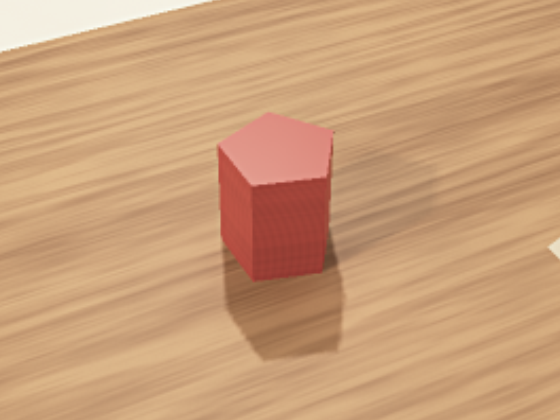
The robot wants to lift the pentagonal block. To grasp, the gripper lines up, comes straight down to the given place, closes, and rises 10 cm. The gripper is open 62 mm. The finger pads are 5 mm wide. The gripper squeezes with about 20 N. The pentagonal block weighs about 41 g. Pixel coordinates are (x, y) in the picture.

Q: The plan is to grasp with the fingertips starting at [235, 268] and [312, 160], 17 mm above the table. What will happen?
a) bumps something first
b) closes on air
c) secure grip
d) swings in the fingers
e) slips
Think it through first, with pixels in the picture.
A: Way in: clear.
The fingers overlap it by 26 mm from their tips.
Width at the pads: 37 mm
Once gripped, the pads press on it head-on.
Weight: about 41 g
Center of mass: [279, 198], 2 mm horizontally from the middle of where it's gripped
The pads can hold that.
Answer: c
